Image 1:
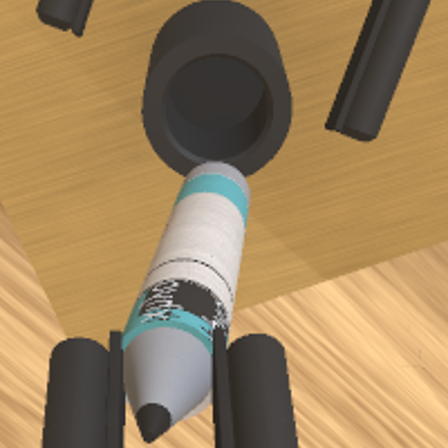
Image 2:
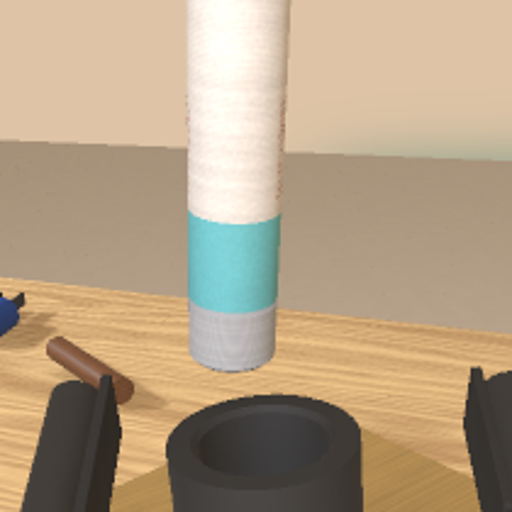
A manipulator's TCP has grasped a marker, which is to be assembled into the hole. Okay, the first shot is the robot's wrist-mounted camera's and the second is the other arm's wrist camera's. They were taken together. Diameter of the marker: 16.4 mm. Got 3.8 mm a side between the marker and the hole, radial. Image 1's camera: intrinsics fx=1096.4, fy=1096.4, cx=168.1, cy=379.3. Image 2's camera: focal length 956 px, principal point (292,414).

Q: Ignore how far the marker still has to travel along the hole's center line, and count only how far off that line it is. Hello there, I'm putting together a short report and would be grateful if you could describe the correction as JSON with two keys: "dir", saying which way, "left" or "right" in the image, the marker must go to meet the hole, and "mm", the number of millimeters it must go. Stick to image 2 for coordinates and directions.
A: {"dir": "right", "mm": 4.5}

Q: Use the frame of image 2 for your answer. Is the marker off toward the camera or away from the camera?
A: away from the camera

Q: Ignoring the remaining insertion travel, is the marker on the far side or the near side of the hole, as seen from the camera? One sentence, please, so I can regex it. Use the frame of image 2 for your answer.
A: It is on the far side.

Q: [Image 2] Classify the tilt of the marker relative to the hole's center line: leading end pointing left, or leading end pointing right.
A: left

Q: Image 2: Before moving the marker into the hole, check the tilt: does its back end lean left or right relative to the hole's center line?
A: right

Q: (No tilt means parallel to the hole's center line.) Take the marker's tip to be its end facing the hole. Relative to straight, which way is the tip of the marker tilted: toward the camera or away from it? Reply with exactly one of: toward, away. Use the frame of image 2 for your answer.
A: away

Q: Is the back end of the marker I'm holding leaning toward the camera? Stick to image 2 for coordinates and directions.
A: Yes.

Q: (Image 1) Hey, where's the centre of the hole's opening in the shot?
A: (216,111)

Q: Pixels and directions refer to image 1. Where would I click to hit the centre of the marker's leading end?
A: (215,195)

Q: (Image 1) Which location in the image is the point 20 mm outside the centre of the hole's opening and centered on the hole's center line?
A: (217,136)

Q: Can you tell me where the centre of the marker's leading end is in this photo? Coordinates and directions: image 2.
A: (231,354)

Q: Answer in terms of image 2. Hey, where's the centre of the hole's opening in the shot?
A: (263,437)

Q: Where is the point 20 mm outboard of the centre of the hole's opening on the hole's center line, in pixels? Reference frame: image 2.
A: (255,335)

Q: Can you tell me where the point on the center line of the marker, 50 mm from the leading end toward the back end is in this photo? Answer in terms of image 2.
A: (237,82)

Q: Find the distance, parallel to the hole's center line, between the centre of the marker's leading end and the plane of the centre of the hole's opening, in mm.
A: 9.4 mm

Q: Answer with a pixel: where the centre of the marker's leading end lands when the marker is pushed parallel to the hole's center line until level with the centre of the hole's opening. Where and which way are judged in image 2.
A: (235,398)

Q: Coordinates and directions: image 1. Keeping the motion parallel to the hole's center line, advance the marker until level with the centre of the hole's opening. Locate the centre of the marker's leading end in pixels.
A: (214,182)
